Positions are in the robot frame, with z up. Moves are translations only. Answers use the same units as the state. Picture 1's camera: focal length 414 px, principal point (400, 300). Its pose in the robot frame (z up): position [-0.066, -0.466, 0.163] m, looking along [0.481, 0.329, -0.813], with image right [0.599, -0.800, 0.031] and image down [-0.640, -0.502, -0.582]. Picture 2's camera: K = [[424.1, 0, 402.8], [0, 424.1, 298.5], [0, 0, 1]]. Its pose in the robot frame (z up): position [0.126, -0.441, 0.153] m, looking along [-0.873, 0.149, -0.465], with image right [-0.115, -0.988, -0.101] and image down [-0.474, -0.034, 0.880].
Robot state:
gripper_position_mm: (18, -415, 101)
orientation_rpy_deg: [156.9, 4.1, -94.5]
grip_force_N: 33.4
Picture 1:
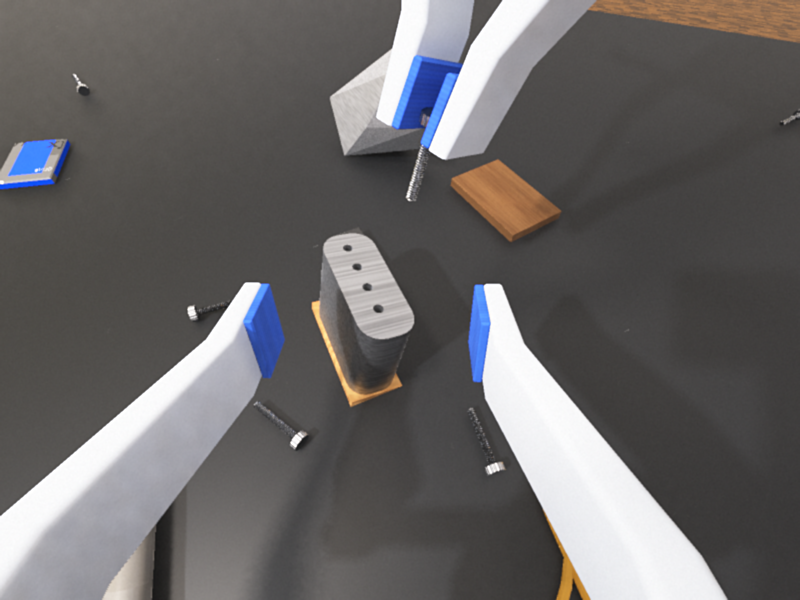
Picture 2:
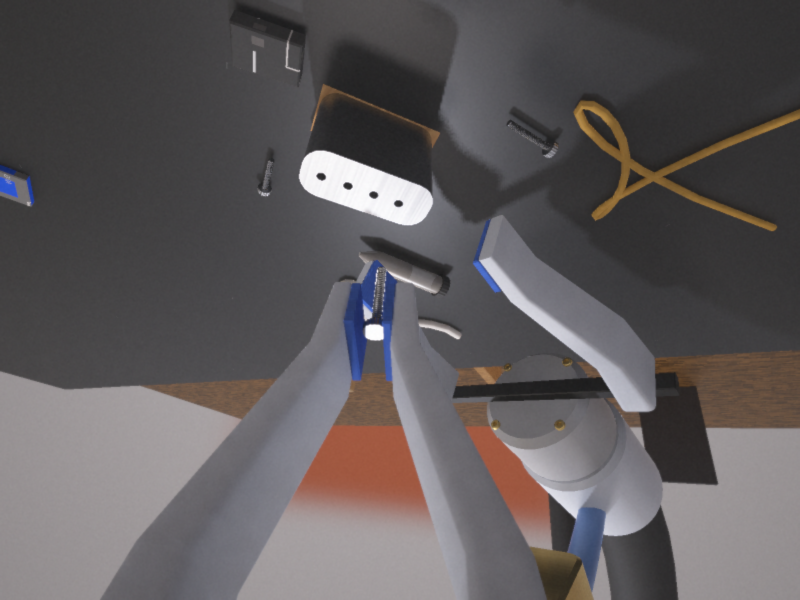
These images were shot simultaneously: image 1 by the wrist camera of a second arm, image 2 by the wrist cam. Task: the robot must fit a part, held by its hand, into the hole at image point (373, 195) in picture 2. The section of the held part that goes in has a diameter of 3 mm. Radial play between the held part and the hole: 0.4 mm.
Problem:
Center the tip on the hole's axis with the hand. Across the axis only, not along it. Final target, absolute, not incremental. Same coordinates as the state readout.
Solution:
(15, -409, 102)
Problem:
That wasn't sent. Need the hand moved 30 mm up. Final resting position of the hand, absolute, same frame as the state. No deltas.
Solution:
(18, -415, 131)
